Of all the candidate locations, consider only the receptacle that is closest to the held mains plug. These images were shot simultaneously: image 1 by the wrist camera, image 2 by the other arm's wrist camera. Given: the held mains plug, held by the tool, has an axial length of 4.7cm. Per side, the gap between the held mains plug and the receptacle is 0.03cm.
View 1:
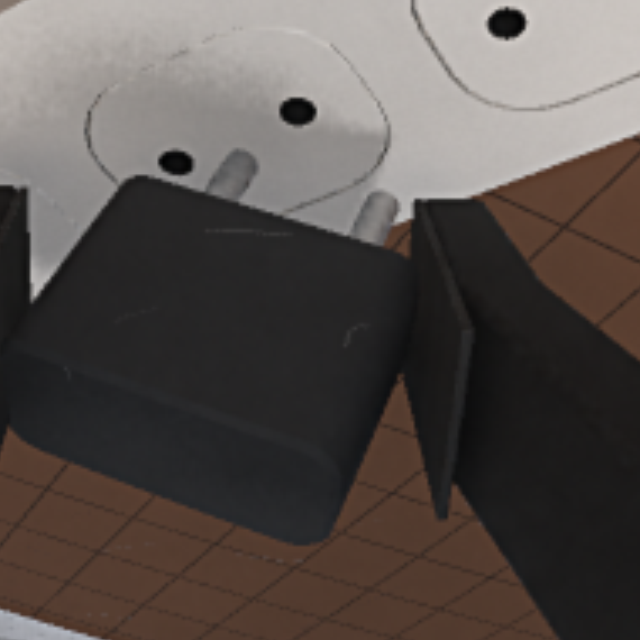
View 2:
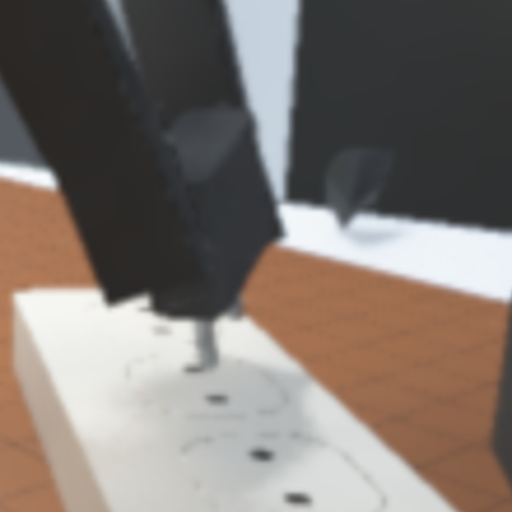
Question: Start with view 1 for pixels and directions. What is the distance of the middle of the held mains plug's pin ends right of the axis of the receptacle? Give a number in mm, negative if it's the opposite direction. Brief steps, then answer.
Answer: Leading end at (313, 181), receptacle at (235, 138)
Gap along the axis ≈ 6.6 mm
Pushed straight in, it lands at (314, 145)
Its miss has a component of 79.6 px right
Scale that way ≈ 7.63 px/mm
Offset = 79.6 / 7.63 = 10.4 mm
Answer: 10.4
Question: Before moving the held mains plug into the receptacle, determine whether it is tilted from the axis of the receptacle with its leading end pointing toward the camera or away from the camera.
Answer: away
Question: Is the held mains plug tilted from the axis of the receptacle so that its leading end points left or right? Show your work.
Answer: Leading end at (313, 181)
30 mm back along its center line: (222, 339)
If it were straight, that would be at (304, 372)
The difference has a component of 83.8 px left
At about 9.04 px/mm, that's 83.8 / 9.04 = 9.3 mm
Its tail end leans asin(9.3 / 30) = 18° that way, so its leading end points right
Answer: right
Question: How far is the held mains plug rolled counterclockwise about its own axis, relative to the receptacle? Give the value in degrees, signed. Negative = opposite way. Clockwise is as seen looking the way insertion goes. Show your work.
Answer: Across its leading end, its midline runs from (229, 156) to (400, 206)
Matched to the receptacle, that would run from (241, 199) to (391, 161)
So it's rolled about 34° clockwise
Answer: -34
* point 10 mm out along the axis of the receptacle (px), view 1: (229, 192)
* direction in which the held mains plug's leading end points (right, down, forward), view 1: [0.41, -0.59, 0.70]
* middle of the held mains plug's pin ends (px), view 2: (223, 341)
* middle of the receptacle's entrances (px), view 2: (204, 383)
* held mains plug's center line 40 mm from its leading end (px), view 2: (198, 176)
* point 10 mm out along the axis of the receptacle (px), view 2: (207, 338)
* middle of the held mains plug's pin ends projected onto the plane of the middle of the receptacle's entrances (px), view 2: (221, 369)
